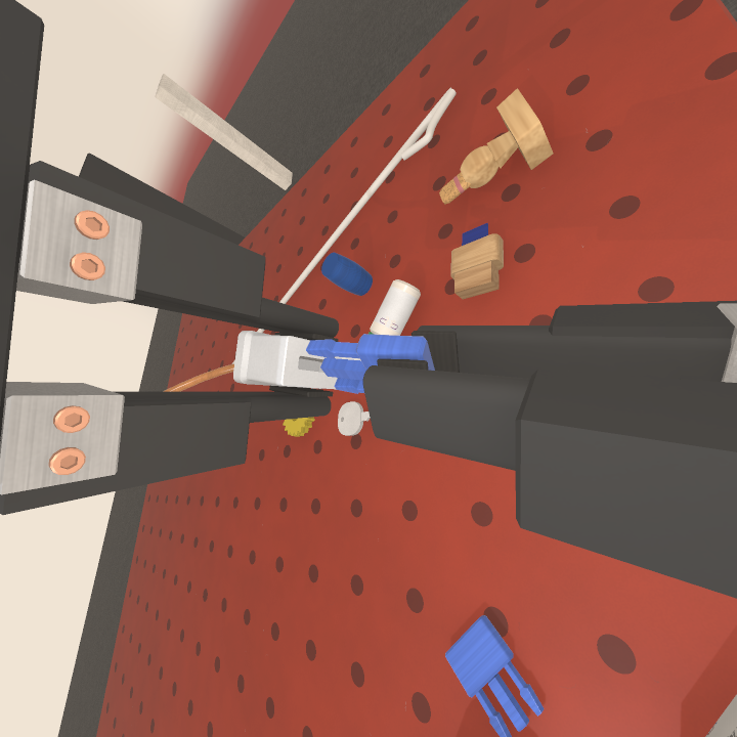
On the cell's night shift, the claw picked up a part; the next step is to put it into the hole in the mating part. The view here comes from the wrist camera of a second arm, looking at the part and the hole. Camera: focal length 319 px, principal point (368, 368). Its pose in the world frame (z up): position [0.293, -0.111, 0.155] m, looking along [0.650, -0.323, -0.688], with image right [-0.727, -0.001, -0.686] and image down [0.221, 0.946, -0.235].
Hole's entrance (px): (328, 366)
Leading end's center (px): (324, 367)
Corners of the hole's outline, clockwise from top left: (299, 355), (352, 364), (351, 375), (297, 369)
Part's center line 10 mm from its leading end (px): (350, 369)
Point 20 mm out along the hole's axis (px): (372, 370)
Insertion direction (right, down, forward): [-0.80, -0.07, 0.59]
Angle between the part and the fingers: 9°
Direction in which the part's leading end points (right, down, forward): [-0.91, -0.09, 0.42]
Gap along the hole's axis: 5 mm
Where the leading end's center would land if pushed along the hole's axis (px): (315, 366)

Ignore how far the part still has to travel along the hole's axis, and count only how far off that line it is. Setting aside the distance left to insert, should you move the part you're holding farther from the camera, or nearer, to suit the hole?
Farther

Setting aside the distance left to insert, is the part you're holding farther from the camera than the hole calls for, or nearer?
Nearer

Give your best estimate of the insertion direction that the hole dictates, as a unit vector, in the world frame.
[0.95, -0.26, 0.16]

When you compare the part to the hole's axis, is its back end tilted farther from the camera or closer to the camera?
Farther

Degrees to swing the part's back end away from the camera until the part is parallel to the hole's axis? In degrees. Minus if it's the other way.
-12

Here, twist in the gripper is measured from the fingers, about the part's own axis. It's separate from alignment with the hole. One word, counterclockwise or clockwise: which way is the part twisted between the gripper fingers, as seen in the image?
counterclockwise

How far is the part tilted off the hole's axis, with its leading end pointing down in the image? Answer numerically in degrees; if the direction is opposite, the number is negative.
0

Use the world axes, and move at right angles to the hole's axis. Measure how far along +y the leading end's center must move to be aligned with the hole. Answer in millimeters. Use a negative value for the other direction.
-2

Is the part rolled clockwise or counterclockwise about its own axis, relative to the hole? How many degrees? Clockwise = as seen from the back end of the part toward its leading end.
Clockwise, 29°

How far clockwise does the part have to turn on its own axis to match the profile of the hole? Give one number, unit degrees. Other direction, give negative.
-29
